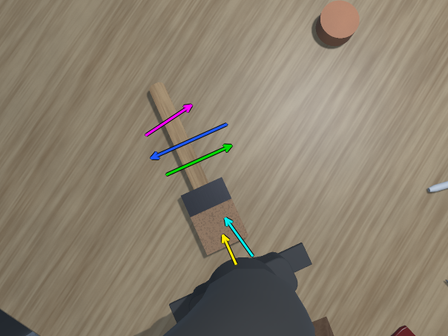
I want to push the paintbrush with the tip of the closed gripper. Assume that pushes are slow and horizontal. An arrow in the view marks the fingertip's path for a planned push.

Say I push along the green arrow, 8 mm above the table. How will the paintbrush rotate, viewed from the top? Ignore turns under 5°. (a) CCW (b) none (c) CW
c

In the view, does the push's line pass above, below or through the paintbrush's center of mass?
Above it

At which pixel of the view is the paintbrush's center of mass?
(199, 182)

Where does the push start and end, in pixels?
From (166, 174) to (230, 145)
